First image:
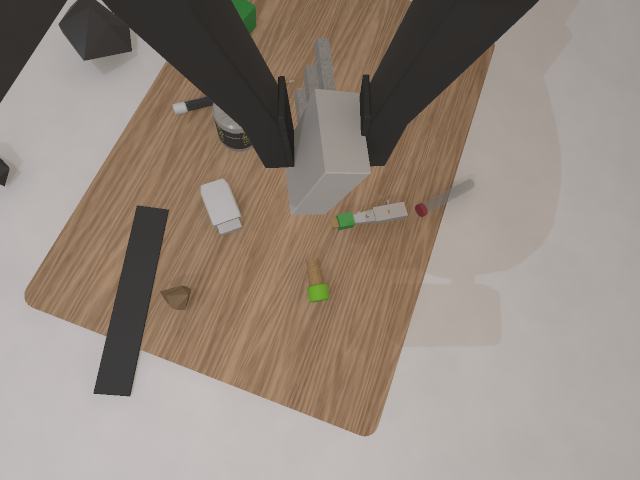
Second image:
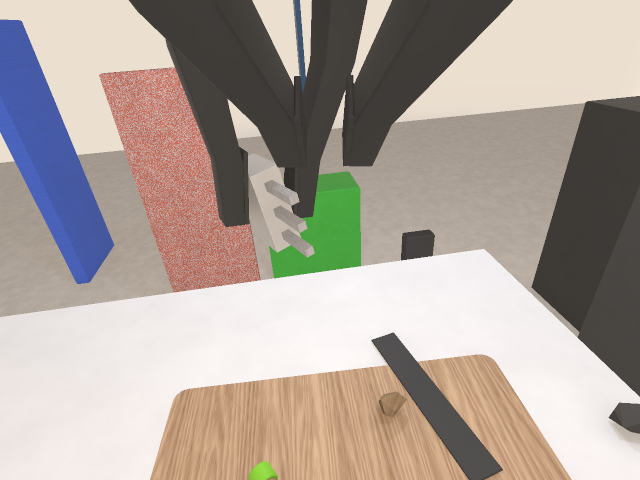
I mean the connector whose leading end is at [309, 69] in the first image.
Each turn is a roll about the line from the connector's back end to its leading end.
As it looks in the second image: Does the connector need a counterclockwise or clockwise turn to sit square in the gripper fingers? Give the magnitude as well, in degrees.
19° clockwise
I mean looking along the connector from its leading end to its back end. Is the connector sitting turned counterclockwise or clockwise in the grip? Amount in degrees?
19° counterclockwise
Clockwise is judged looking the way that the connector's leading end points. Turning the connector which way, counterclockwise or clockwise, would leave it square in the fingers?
counterclockwise
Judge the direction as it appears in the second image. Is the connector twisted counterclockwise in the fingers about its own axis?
yes
